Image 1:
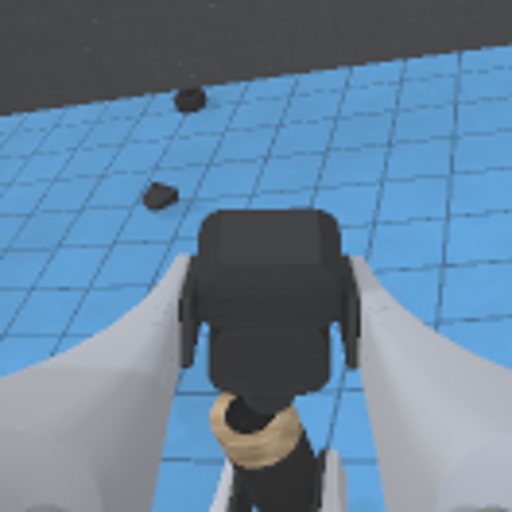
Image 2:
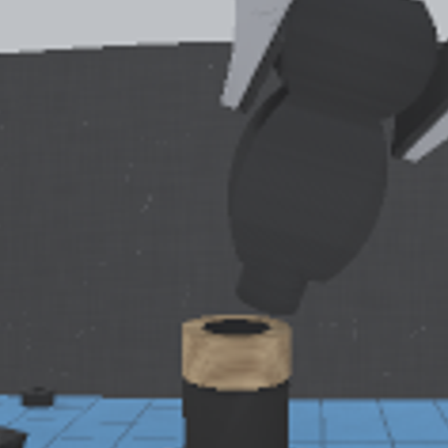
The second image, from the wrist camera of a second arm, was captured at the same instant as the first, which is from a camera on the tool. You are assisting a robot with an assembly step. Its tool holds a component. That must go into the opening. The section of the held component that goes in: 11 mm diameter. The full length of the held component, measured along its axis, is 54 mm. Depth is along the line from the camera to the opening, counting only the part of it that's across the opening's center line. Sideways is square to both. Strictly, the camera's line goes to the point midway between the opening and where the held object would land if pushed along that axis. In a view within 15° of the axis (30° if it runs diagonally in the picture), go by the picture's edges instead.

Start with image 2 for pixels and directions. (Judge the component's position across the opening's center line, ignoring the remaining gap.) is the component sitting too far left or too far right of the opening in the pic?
too far right
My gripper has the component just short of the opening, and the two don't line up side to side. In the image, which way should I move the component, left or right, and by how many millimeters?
Left, 5 mm
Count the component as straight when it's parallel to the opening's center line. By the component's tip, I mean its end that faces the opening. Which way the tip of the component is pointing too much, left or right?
It points too much to the left.
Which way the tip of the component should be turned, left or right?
It should be turned to the right.
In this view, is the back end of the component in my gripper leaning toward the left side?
No
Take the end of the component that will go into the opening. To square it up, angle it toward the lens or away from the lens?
Toward the lens
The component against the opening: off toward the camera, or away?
away
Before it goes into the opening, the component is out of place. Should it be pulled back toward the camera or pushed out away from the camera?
Pulled back
